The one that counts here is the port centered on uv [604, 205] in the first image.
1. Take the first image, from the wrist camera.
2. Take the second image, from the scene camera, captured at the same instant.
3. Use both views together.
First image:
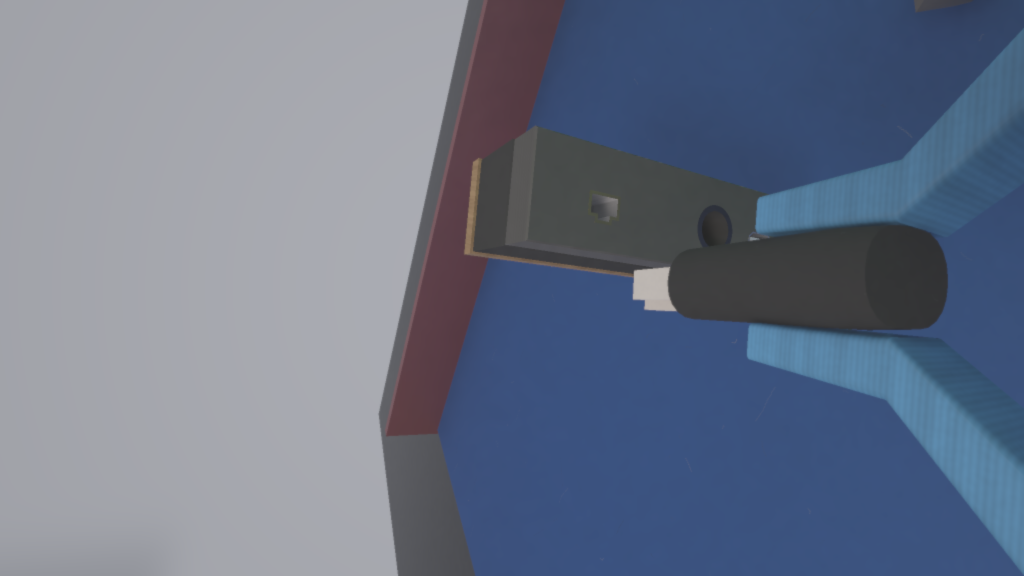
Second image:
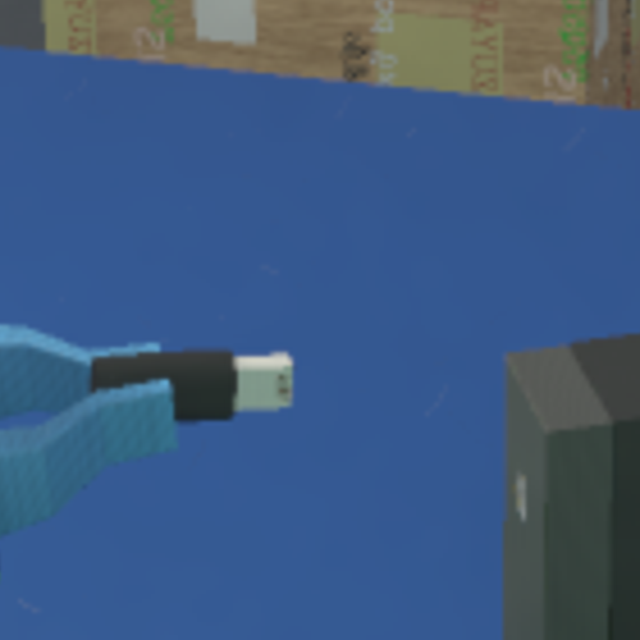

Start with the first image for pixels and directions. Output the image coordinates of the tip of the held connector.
(653, 286)
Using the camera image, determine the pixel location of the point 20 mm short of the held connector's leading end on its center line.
(721, 284)
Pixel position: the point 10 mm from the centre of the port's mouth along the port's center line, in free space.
(622, 201)
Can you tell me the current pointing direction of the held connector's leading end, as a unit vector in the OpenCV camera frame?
[-0.34, 0.02, 0.94]
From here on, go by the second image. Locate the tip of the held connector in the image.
(289, 380)
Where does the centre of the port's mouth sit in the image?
(521, 495)
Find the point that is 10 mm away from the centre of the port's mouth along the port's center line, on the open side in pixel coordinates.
(483, 500)
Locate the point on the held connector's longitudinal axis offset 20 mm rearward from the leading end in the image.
(211, 385)
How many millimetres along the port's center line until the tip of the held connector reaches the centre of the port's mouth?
53 mm
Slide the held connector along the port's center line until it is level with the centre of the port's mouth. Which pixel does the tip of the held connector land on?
(489, 354)
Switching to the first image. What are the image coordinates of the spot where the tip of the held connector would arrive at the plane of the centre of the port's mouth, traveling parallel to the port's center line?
(542, 285)
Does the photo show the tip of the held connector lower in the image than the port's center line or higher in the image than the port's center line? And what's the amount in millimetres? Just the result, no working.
25 mm lower
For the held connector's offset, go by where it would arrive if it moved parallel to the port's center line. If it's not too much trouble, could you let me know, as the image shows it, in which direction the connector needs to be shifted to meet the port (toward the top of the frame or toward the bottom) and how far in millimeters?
Toward the top of the frame, 25 mm
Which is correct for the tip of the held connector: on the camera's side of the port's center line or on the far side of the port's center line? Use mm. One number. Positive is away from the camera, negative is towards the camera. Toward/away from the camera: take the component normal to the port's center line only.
-30
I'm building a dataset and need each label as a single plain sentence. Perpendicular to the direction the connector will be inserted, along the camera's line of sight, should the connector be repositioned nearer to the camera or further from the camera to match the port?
It should be repositioned further from the camera.
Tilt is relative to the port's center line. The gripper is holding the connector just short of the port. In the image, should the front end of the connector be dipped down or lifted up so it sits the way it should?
up
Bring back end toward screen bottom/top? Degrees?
Toward screen bottom, 2.7°
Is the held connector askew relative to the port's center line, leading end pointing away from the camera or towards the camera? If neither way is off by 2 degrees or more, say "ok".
Away
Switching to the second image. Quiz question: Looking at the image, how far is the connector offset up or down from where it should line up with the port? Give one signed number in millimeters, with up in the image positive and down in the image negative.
+36 mm
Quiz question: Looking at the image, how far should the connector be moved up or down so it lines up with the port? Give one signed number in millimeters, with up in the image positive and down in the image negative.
-36 mm
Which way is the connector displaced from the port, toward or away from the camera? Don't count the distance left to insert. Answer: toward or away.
away
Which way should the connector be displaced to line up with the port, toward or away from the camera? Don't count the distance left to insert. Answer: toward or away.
toward
